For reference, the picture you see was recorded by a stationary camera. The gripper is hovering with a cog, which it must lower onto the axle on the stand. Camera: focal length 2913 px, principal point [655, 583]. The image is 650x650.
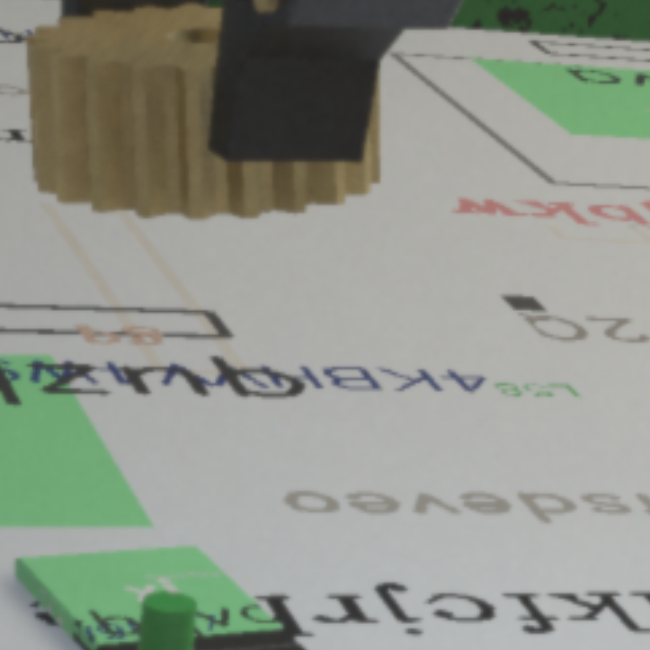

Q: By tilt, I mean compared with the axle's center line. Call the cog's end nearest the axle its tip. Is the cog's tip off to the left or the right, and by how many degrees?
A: The right, 7°
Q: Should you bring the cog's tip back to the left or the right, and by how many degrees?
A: The left, 7°
